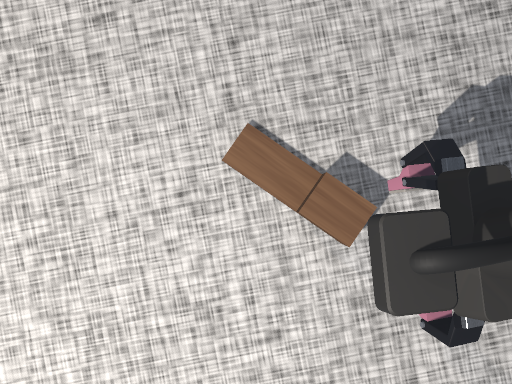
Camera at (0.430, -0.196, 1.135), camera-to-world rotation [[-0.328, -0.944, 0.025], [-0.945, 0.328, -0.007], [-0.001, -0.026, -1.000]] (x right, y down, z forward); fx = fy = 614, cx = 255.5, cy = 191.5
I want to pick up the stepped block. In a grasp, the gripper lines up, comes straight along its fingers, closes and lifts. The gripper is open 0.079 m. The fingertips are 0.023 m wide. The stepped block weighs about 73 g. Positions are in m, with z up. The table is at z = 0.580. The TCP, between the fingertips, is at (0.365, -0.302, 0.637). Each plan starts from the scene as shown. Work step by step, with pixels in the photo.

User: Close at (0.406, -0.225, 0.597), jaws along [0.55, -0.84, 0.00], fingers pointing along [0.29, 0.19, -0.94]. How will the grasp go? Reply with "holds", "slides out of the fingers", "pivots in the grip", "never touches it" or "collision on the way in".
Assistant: Open fingertips: (270, 258) and (325, 187)
Their height above the table: 0.017 m
Way in: a finger hits the stepped block at (356, 192).
Answer: collision on the way in

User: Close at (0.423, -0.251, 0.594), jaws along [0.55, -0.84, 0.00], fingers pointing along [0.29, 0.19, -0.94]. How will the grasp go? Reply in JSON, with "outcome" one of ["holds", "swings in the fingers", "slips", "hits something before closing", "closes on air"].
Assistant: Open fingertips: (291, 230) and (346, 159)
Their height above the table: 0.014 m
Way in: clear.
The fingers overlap it by 0.036 m from their tips.
Width at the pads: 0.041 m
Once gripped, the pads press on it head-on.
Weight: about 73 g
Center of mass: (318, 198)
The pads can hold that.
Answer: {"outcome": "holds"}

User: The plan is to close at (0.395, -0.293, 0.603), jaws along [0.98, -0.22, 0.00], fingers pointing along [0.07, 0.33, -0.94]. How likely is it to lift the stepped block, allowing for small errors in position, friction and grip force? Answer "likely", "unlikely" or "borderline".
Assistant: Open fingertips: (370, 163) and (381, 254)
Their height above the table: 0.023 m
Way in: clear.
The fingers overlap it by 0.019 m from their tips.
They only catch its edge, so the first finger pushes it aside.
Answer: unlikely

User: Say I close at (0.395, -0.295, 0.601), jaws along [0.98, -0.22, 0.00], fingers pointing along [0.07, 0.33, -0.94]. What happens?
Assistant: Open fingertips: (372, 163) and (383, 254)
Their height above the table: 0.021 m
Way in: clear.
The fingers overlap it by 0.015 m from their tips.
They meet a corner or a slope.
That's too steep for friction to hold.
Answer: It slips out as the fingers close.

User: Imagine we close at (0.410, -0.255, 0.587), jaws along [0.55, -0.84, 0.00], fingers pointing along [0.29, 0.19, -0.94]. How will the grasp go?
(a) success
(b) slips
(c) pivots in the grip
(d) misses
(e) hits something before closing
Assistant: Open fingertips: (299, 242) and (353, 172)
Their height above the table: 0.007 m
Way in: clear.
The fingers overlap it by 0.043 m from their tips.
Width at the pads: 0.041 m
Once gripped, the pads press on it head-on.
Weight: about 73 g
Center of mass: (318, 198)
The pads can hold that.
Answer: a

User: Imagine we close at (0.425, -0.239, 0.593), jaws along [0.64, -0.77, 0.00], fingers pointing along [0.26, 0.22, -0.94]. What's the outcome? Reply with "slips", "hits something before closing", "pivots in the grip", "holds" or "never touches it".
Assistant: Open fingertips: (282, 235) and (328, 158)
Their height above the table: 0.013 m
Way in: clear.
The fingers overlap it by 0.037 m from their tips.
Width at the pads: 0.041 m
Once gripped, the pads press on it head-on.
Weight: about 73 g
Center of mass: (318, 198)
The pads can hold that.
Answer: holds
